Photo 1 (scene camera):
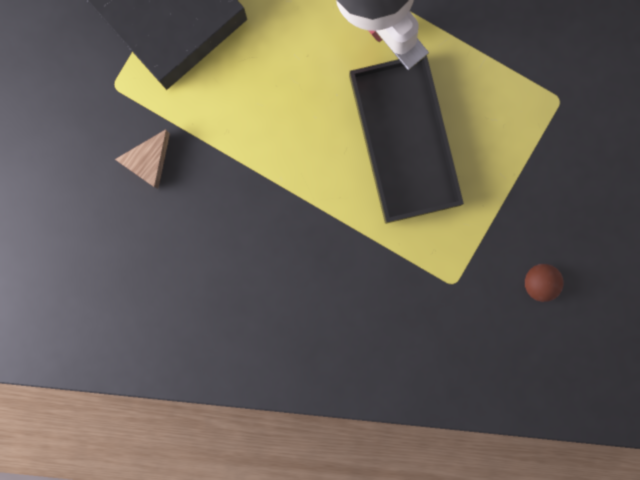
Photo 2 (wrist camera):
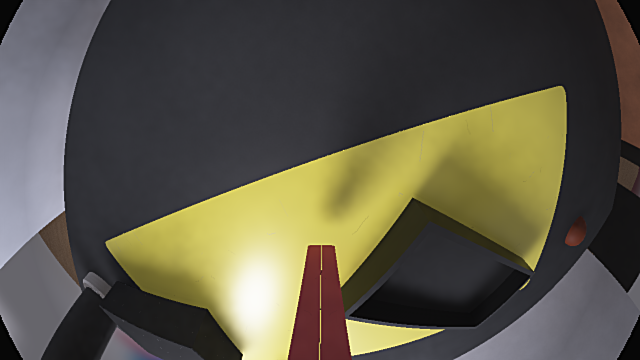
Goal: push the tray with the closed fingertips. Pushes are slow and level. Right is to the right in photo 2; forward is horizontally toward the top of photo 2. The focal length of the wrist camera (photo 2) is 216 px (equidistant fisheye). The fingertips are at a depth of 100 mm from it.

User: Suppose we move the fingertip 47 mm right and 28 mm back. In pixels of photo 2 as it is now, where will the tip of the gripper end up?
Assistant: (401, 281)

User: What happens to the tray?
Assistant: It slides along with almost no turn.

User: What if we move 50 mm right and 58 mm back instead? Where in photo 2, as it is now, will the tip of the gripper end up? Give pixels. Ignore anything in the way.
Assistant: (394, 307)
